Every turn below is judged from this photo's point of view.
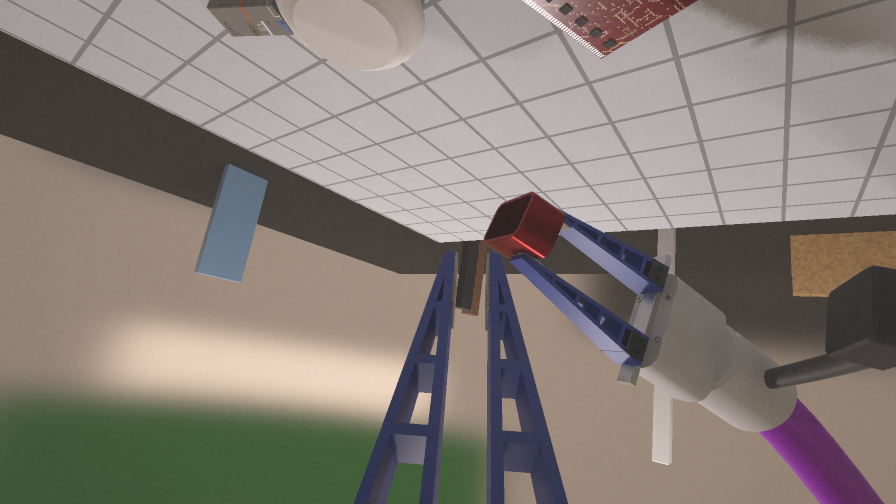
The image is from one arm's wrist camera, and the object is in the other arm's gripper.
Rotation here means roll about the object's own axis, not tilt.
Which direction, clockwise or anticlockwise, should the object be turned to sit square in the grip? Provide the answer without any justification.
anticlockwise
